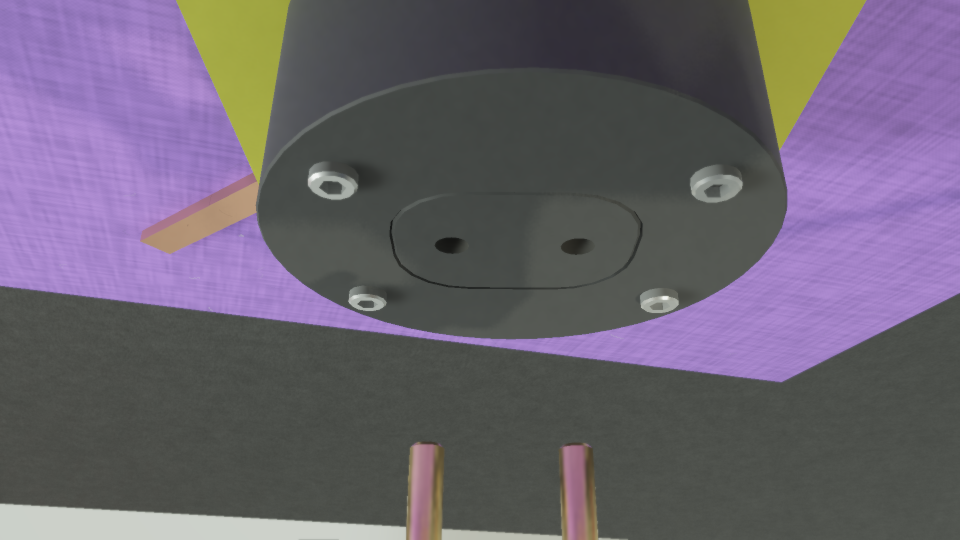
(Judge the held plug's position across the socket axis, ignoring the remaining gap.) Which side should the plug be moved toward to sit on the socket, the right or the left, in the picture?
right

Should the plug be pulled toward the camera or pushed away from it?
pushed

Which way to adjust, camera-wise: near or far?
Far.

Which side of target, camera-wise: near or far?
Near.
